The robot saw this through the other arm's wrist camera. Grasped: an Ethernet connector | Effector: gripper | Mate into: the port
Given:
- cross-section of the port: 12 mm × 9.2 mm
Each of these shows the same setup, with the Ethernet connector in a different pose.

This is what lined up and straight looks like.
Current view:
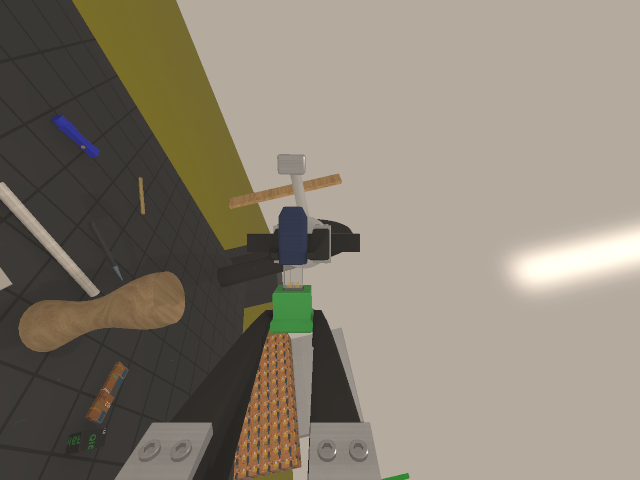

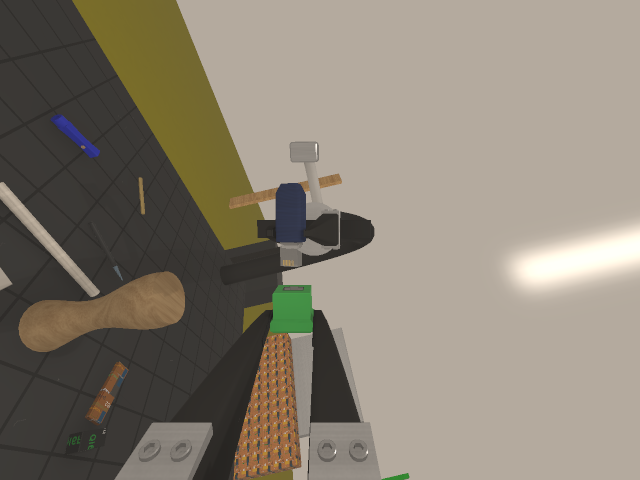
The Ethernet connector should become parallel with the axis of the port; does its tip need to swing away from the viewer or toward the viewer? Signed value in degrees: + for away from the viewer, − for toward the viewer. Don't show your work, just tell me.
0

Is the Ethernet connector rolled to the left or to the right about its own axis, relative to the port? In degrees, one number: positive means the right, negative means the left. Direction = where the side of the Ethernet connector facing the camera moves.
-21

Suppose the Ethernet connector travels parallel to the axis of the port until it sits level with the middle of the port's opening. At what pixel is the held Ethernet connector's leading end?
[291, 289]

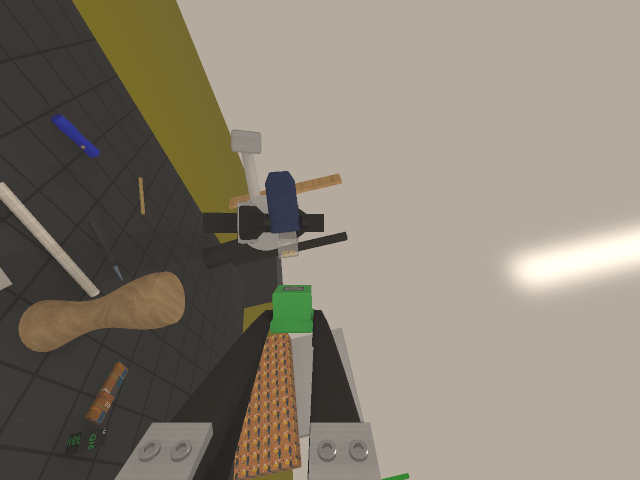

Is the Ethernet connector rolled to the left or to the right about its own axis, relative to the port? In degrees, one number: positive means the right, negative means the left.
11

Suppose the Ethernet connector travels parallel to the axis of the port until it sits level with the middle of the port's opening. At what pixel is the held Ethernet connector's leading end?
[288, 291]

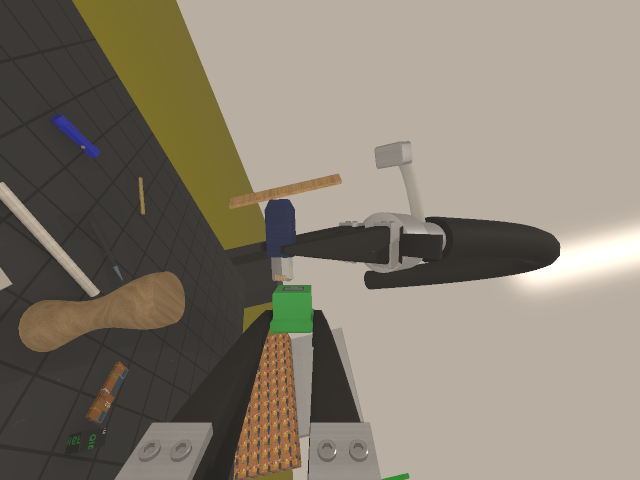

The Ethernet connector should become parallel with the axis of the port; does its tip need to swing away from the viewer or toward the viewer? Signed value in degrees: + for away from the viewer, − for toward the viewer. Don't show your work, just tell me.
-1

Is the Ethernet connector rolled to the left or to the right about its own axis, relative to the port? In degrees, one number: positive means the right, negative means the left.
-15

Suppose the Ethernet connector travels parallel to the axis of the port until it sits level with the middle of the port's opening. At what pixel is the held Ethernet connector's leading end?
[283, 288]

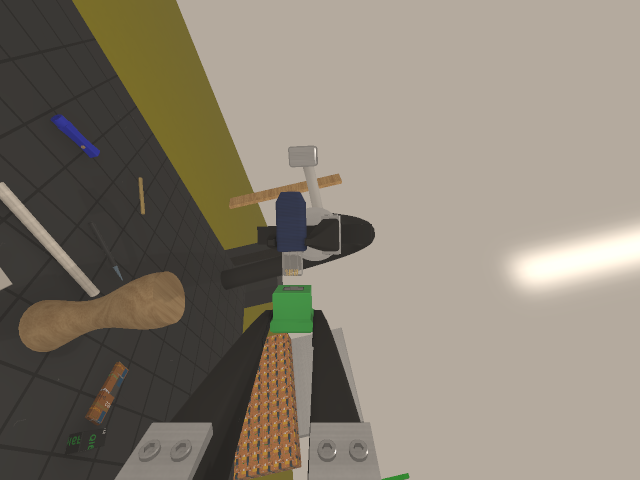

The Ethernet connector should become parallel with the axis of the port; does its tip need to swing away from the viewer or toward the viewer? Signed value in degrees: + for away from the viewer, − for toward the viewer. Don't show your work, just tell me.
0

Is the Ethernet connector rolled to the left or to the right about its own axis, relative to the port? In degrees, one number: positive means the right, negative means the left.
-4

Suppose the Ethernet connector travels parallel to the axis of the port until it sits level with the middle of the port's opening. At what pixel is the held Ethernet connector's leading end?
[293, 290]

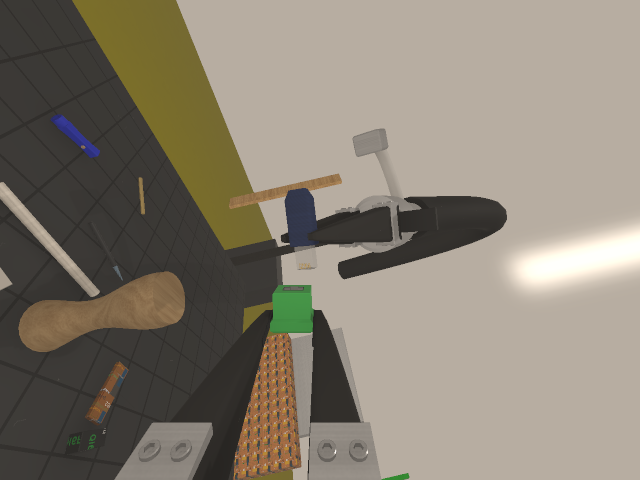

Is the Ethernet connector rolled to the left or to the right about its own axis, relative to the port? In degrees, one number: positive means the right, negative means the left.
-21

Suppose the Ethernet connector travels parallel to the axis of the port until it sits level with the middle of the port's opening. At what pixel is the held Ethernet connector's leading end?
[307, 287]

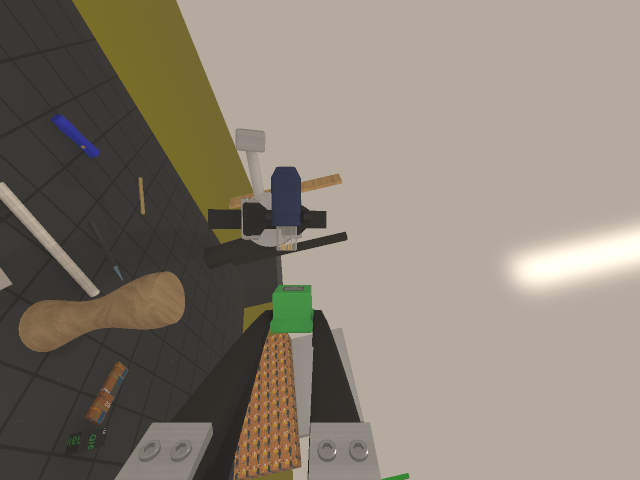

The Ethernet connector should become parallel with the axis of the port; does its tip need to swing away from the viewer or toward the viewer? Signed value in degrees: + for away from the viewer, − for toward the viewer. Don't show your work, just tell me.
0

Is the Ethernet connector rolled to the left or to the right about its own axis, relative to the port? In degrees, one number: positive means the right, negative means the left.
-2

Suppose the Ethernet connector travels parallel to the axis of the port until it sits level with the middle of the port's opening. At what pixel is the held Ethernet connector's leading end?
[287, 289]

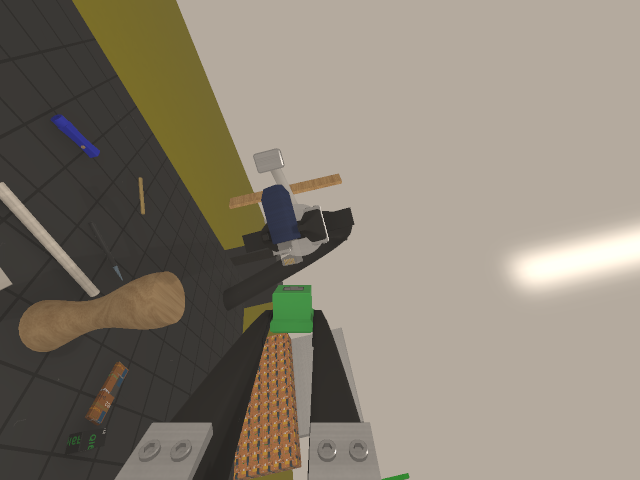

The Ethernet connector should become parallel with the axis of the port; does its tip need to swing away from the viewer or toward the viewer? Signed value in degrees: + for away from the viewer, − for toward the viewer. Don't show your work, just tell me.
2

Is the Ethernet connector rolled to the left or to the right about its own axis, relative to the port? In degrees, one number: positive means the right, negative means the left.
-28

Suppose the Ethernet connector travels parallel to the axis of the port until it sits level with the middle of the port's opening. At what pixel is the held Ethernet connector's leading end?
[293, 287]
